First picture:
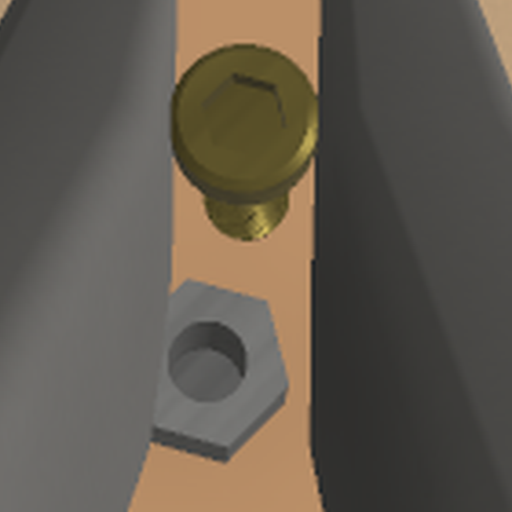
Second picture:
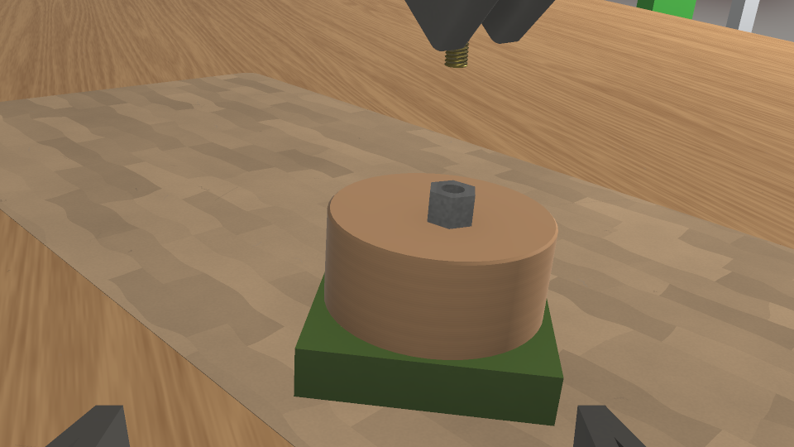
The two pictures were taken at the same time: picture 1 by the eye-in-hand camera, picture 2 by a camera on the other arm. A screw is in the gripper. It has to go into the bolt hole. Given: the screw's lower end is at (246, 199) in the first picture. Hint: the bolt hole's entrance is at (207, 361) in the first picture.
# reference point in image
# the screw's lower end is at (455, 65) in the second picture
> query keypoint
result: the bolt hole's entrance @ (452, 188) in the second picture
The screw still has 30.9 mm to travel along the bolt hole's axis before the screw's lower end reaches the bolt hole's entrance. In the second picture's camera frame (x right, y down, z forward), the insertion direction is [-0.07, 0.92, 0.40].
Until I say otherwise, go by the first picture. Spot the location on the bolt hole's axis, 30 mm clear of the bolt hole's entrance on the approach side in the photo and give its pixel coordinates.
(216, 283)
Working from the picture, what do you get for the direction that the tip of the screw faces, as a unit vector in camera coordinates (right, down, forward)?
[-0.01, 0.44, 0.90]
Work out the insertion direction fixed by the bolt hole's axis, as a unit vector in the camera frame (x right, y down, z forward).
[-0.06, 0.44, 0.90]
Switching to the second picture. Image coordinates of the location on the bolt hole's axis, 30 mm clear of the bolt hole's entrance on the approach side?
(465, 74)
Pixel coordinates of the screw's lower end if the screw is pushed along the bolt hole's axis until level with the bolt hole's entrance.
(443, 181)
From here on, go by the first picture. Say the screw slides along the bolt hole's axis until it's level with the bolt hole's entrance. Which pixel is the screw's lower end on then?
(233, 290)
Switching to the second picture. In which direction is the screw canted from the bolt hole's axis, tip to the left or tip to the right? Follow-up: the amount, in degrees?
2° right
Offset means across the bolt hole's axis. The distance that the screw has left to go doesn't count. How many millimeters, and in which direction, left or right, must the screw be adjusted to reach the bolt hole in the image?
2.6 mm, right
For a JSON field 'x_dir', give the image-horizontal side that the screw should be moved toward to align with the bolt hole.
right
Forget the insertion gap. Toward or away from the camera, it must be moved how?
Toward the camera
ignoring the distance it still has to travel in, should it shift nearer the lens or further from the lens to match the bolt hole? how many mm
nearer the lens, 5.3 mm
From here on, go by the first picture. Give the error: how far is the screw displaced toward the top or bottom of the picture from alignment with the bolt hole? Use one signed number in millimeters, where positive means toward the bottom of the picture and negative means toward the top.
-5.5 mm
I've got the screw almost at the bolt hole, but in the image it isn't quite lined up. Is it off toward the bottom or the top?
top
